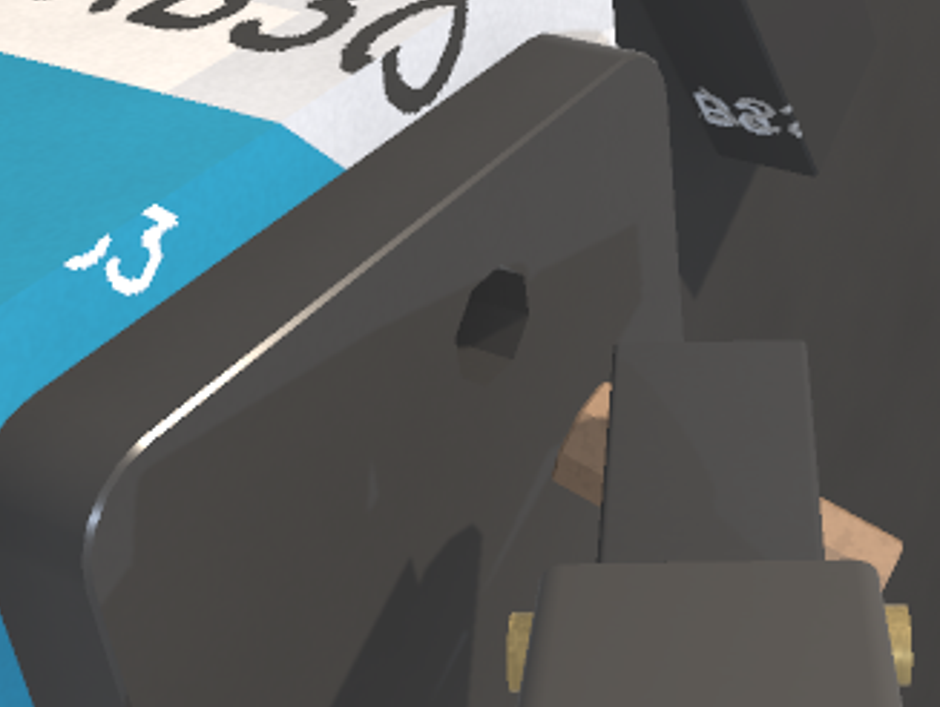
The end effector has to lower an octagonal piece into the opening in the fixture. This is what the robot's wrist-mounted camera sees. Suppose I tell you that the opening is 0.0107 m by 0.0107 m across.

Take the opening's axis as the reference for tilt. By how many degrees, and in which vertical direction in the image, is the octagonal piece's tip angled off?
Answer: 11.2° up
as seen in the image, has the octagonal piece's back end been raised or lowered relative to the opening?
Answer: it's been lowered.
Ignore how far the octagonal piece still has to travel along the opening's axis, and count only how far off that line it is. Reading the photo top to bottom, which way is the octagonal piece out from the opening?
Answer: Toward the bottom
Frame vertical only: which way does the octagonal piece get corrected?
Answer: Toward the top
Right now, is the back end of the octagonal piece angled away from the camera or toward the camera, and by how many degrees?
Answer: Away from the camera, 17.5 degrees
